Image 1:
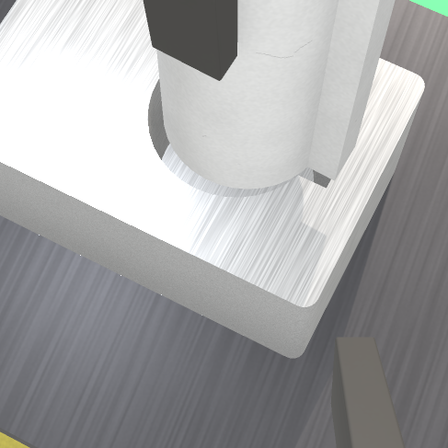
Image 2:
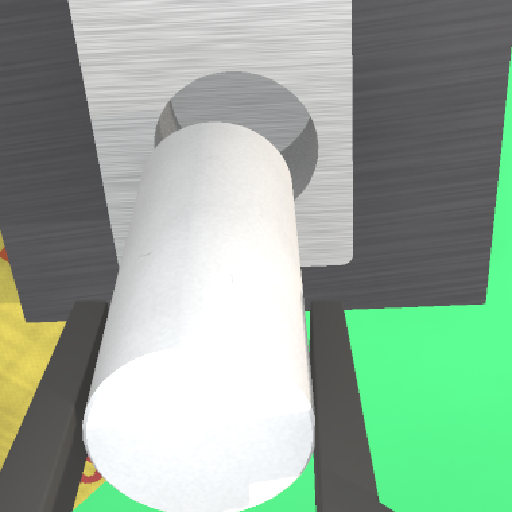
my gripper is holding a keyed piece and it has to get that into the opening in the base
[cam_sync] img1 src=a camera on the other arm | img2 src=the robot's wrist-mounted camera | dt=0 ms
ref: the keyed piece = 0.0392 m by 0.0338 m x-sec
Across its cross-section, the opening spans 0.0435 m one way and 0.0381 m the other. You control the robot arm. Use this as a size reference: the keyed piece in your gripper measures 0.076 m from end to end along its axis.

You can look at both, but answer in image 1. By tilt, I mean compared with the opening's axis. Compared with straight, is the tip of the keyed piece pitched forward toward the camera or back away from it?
The tip is pitched forward toward the camera.
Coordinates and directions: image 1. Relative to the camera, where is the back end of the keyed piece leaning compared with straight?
Away from the camera
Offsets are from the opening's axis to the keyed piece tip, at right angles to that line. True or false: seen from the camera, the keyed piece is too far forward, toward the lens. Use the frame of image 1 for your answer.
True
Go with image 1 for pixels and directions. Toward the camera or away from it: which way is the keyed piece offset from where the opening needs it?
Toward
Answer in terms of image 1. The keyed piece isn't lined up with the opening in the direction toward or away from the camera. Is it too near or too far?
Too near
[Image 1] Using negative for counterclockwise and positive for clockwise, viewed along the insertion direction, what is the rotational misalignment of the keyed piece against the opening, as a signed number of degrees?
+2.9°
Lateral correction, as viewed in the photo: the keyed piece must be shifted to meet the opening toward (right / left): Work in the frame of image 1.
Left
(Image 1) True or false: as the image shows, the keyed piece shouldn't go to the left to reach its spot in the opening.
False
